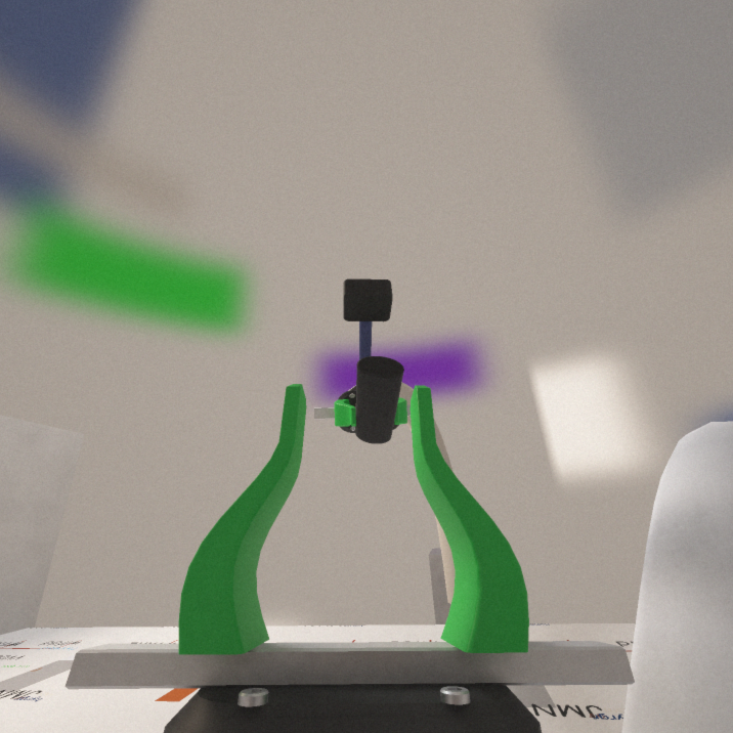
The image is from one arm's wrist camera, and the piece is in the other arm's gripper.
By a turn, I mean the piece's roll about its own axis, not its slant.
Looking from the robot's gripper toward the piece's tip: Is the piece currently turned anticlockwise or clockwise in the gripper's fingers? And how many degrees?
anticlockwise, 12°
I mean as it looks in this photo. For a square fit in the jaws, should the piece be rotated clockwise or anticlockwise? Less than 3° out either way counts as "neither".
anticlockwise
